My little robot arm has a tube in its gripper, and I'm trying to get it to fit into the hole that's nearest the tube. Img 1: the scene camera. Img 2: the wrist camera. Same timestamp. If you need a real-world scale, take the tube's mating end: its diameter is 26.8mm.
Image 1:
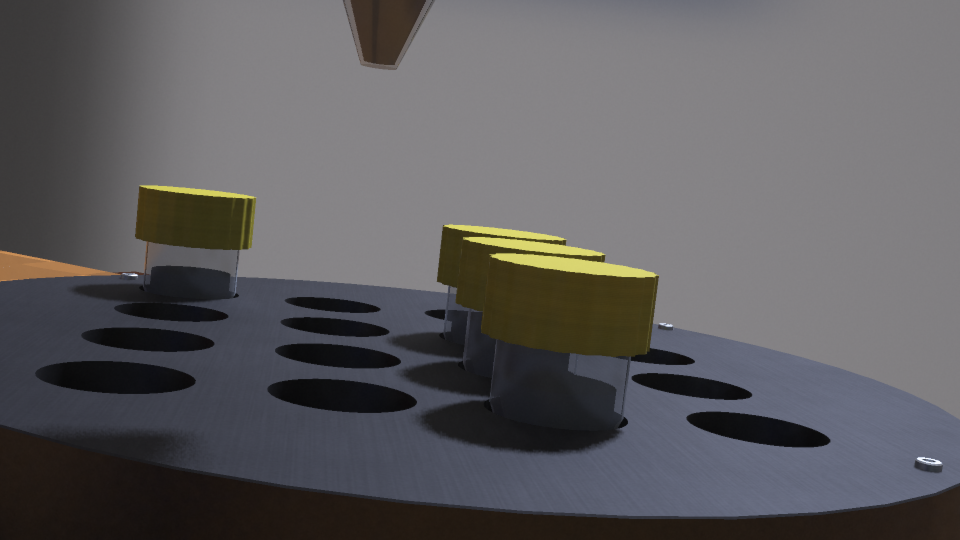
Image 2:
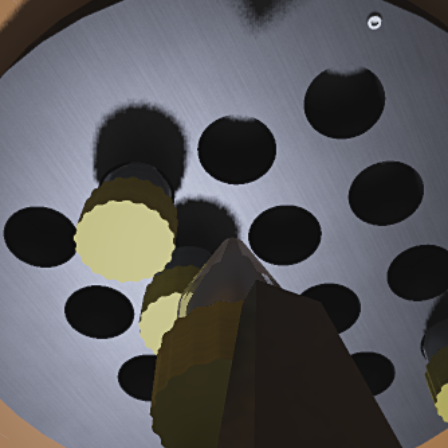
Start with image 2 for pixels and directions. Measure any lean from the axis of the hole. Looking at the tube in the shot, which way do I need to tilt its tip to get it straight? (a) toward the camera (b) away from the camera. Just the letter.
b
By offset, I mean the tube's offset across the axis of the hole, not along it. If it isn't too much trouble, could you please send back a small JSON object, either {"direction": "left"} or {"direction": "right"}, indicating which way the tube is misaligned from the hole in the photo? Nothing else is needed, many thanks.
{"direction": "left"}
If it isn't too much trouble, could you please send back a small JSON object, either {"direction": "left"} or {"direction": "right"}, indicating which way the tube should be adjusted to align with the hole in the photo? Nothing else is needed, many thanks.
{"direction": "right"}
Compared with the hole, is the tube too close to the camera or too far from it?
Too close
